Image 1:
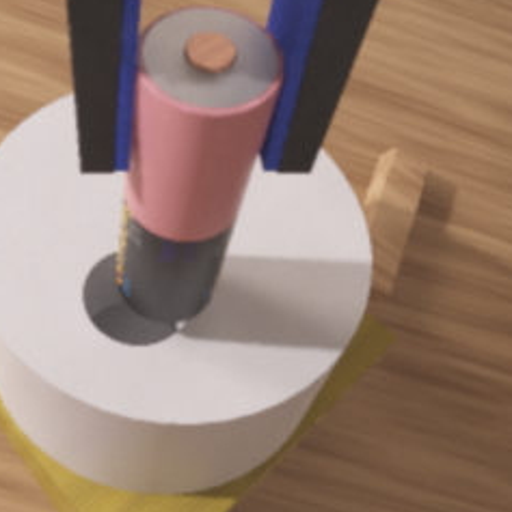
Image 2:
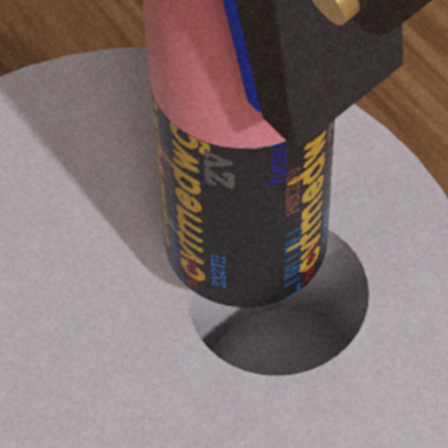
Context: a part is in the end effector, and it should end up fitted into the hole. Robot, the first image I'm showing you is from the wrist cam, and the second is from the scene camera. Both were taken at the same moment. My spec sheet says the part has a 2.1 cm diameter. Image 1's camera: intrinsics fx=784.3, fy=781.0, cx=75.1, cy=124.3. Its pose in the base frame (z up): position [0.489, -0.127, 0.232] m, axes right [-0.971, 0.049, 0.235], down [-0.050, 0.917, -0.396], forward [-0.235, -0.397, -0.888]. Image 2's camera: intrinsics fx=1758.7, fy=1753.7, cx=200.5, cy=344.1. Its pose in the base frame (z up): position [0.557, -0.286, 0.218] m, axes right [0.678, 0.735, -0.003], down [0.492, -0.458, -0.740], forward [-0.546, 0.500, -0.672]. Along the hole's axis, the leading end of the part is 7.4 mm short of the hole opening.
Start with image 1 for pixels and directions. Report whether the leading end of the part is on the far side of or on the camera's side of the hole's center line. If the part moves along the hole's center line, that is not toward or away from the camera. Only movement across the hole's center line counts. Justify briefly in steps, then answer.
Image 1: tip at (165, 277), hole at (136, 295)
Image 2: tip at (246, 239), hole at (278, 294)
Let g be the gap along the axis, d the offset away from image 1's camera, and s the offset to the right in image 1
s ≈ 5.6 mm
In image 1 it looks 4.5 mm out along the axis: 0.48 g + 0.88 d - 0.03 s = 4.5
In image 2 it looks 7.5 mm out along the axis: 0.48 g - 0.36 d + 0.8 s = 7.5
Solving: g = 7.3 mm, d = 1.3 mm
=> far side
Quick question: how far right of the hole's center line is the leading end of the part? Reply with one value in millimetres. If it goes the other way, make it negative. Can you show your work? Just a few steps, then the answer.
Tip at (165, 277), hole at (136, 295)
Gap along the axis ≈ 7.4 mm
Pushed straight in, it lands at (162, 294)
Its miss has a component of 25.6 px right
Scale that way ≈ 4.6 px/mm
Offset = 25.6 / 4.6 = 5.6 mm
=> +5.6
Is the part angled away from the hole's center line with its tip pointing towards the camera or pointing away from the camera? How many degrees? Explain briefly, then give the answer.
If it were straight, the part would be seen about 30° from end-on
It's seen about 27° from end-on
Its back end leans 30 - 27 = 3° towards the camera, so its tip points away from the camera
=> 3 deg away
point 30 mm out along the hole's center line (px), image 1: (146, 219)
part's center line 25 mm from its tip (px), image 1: (177, 217)
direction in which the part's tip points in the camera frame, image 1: [0.00, 0.60, 0.80]
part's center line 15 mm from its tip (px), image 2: (245, 172)
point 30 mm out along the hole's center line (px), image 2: (267, 170)
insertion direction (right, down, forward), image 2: [0.08, 0.45, 0.89]
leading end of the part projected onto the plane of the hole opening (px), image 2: (249, 267)
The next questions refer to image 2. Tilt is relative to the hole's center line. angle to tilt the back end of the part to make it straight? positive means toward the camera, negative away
+2°
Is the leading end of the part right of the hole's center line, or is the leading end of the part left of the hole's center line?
left
